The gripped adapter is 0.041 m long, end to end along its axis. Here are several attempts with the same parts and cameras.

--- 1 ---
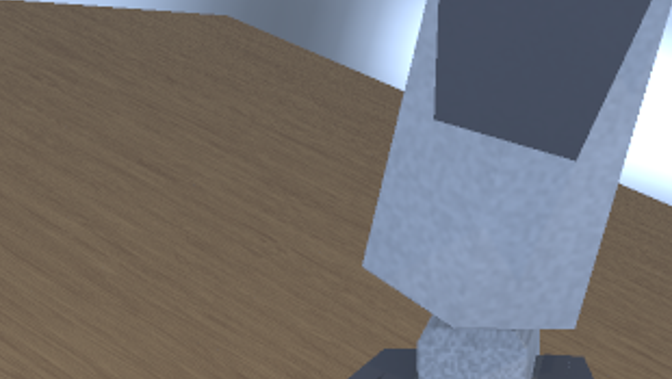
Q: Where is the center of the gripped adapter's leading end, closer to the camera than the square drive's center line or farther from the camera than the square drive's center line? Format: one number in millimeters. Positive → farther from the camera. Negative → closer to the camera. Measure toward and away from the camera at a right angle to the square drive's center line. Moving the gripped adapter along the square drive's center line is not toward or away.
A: 0.1
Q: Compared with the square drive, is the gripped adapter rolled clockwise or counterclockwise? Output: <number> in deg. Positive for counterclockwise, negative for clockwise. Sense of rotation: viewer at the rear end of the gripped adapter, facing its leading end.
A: 0
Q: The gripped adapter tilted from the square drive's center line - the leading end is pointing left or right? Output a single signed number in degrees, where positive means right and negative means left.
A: -14
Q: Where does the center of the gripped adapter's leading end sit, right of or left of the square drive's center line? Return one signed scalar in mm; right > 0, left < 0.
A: -0.1
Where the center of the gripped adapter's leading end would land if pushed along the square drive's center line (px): [479, 313]

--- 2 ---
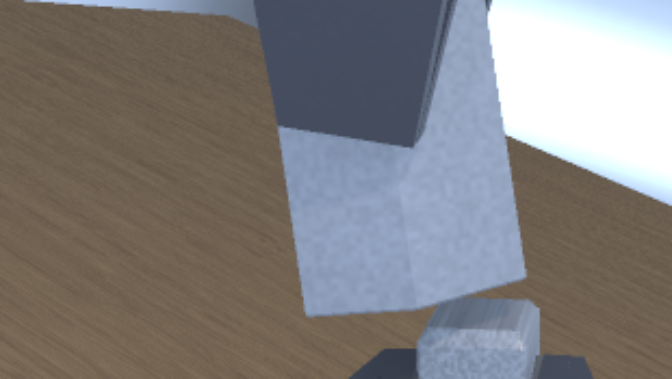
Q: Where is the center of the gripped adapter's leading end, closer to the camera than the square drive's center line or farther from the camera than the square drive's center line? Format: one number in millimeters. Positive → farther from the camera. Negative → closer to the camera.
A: 1.3
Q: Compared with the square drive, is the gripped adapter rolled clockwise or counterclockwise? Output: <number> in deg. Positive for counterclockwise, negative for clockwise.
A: 13
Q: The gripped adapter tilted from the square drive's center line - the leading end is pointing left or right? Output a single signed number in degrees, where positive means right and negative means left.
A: 8
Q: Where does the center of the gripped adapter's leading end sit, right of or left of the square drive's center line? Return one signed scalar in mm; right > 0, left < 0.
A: -7.3
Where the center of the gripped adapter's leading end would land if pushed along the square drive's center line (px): [418, 311]
